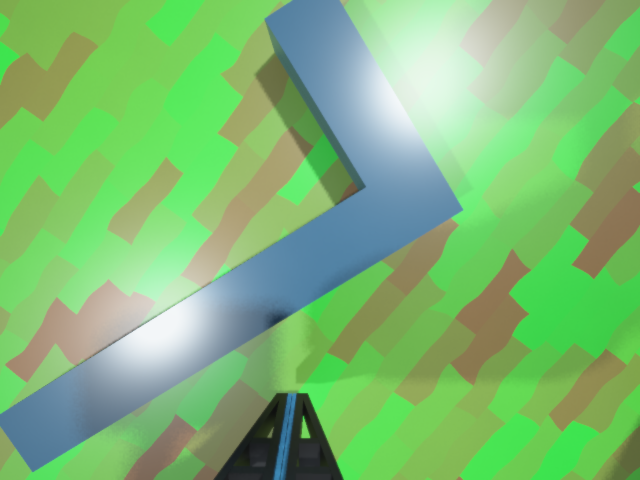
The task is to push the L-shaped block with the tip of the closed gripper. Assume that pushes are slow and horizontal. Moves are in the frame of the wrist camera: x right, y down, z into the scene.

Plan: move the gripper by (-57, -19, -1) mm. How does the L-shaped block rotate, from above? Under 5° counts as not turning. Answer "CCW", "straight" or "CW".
CW

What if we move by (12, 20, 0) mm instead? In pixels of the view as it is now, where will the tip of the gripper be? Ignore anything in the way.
(328, 461)

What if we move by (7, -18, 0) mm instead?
(313, 345)

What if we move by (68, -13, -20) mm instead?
(526, 381)

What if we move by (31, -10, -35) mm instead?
(408, 417)
